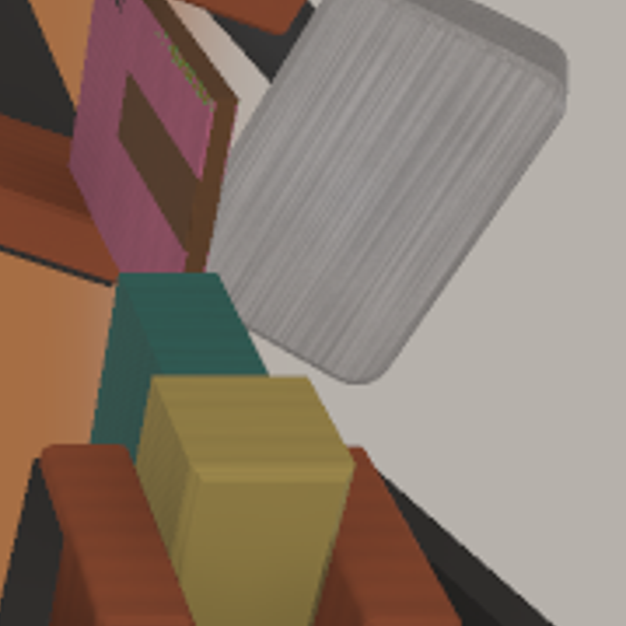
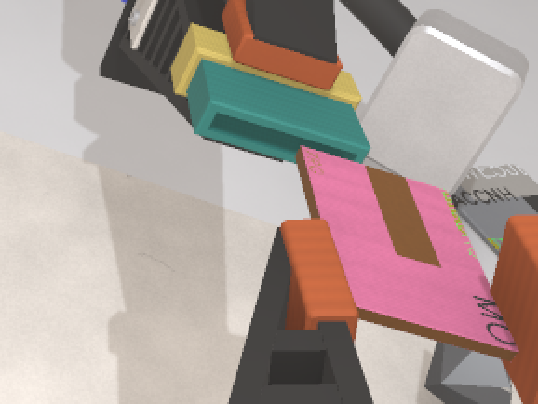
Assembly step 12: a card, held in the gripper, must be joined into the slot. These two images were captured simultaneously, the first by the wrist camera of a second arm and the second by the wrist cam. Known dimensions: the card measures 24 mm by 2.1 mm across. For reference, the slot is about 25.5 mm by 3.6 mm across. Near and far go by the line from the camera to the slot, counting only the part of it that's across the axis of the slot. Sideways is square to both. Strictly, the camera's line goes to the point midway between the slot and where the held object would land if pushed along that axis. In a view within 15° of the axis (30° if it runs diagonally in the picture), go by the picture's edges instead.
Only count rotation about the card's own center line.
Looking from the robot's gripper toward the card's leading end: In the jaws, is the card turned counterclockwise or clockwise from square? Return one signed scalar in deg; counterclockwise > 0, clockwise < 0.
-20
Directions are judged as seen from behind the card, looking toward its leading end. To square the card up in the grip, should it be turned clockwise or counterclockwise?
Counterclockwise
